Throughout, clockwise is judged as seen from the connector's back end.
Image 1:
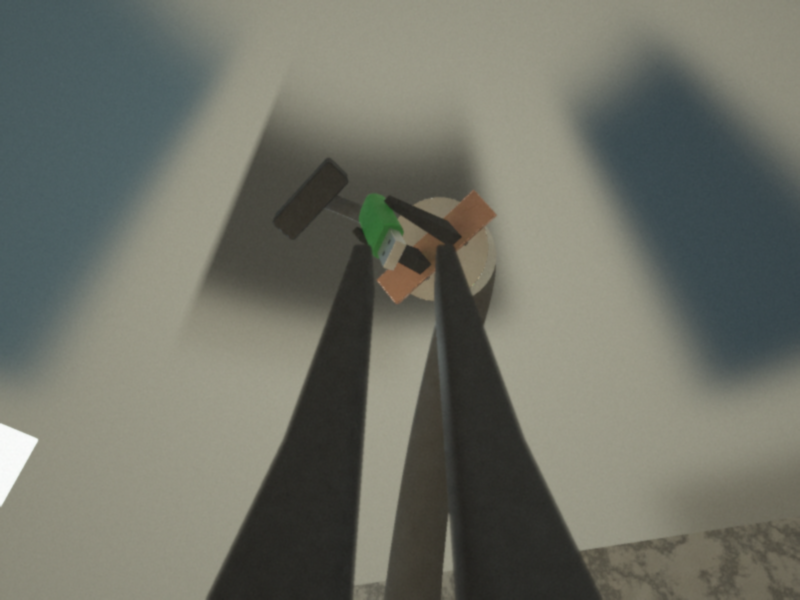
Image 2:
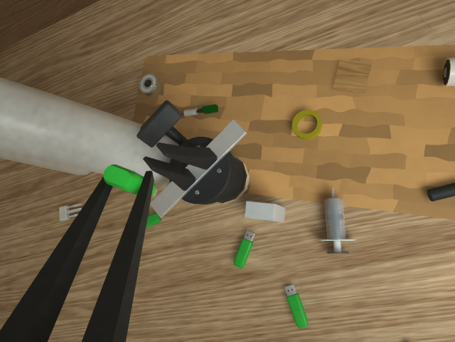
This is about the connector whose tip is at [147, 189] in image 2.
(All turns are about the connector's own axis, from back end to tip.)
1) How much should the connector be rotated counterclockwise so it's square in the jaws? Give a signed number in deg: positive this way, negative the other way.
22

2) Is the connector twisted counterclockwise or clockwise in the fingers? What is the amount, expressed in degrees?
Clockwise, 22 deg
